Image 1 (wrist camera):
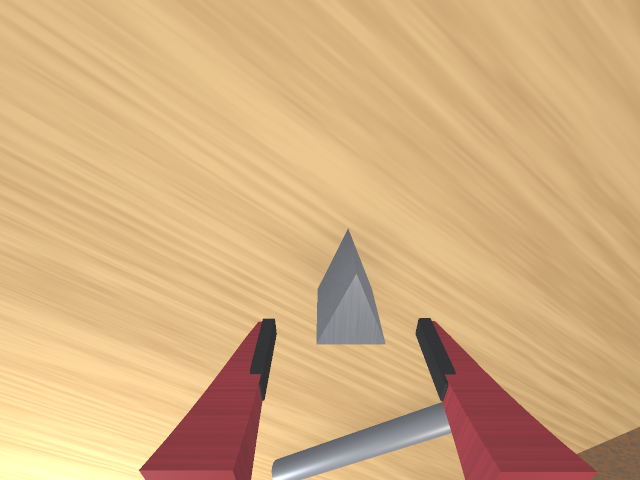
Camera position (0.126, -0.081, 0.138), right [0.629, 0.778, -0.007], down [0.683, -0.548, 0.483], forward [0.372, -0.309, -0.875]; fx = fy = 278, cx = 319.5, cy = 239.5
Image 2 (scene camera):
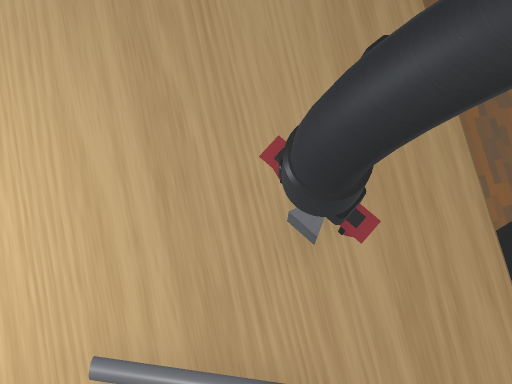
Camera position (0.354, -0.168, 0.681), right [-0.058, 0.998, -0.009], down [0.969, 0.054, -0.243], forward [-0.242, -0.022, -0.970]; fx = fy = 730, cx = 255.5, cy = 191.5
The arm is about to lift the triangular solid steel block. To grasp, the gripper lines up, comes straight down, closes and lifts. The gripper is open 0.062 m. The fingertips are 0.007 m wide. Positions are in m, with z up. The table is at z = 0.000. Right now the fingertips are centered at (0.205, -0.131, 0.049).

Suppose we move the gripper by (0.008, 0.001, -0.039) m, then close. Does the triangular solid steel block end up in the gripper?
Yes

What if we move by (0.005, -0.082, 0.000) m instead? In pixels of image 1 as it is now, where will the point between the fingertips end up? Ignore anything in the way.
(230, 399)

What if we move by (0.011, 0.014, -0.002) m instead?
(384, 322)

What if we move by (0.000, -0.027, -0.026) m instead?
(303, 312)

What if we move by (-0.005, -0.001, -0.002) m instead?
(337, 316)

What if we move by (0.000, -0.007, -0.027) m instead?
(331, 293)

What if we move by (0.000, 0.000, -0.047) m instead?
(340, 265)
